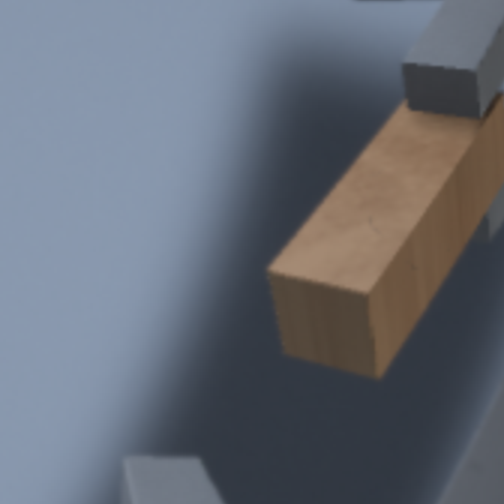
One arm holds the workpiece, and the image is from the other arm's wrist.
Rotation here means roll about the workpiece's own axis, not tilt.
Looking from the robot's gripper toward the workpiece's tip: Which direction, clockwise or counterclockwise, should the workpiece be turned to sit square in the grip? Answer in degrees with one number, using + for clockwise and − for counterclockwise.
0.0
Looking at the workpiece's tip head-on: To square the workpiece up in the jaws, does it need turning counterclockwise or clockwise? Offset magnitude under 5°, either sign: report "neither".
neither
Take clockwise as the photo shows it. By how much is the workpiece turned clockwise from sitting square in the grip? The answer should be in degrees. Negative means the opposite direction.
0.0
